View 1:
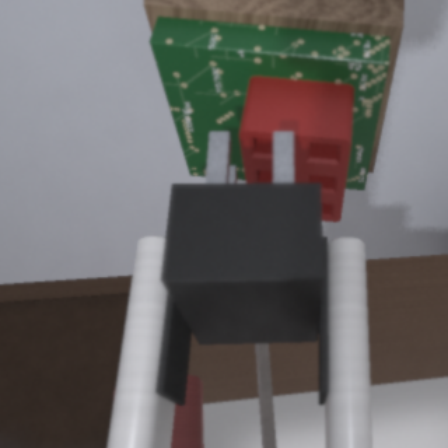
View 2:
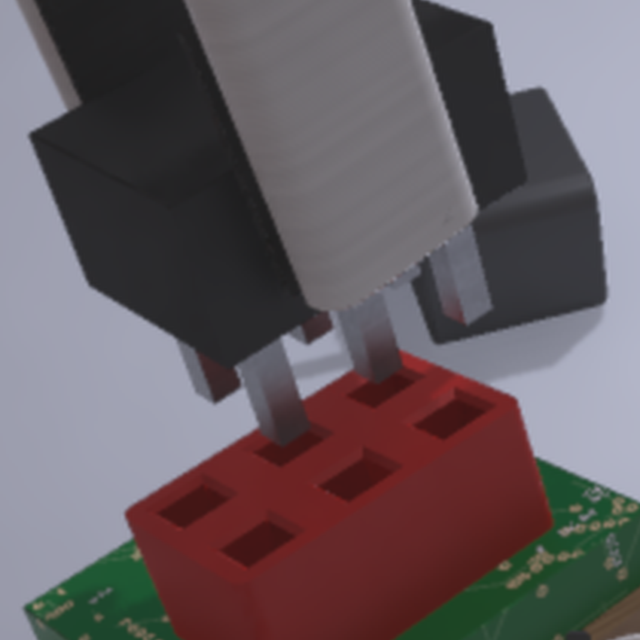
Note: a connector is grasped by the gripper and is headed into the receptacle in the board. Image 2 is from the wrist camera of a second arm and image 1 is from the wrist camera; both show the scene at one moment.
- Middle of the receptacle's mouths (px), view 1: x=295, y=182
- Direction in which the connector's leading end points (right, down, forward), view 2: [0.19, 0.75, 0.63]
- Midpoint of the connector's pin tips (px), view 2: x=344, y=350
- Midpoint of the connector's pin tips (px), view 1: x=256, y=170
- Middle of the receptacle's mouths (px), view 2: x=320, y=457
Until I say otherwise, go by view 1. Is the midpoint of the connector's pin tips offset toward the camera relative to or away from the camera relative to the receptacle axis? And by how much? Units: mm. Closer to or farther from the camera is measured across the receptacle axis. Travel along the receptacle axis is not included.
9.3 mm toward
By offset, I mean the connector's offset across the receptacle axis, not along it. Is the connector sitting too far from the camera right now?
No
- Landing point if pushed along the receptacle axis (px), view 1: x=259, y=153
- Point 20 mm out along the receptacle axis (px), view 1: x=285, y=261
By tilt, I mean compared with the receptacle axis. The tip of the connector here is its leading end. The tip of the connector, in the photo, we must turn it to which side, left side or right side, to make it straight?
right
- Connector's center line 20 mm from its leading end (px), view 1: x=253, y=258
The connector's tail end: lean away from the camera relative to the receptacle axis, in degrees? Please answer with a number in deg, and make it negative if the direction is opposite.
1
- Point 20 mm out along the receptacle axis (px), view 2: x=257, y=282
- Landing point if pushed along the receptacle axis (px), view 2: x=357, y=387
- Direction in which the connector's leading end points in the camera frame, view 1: [-0.04, -0.88, 0.48]
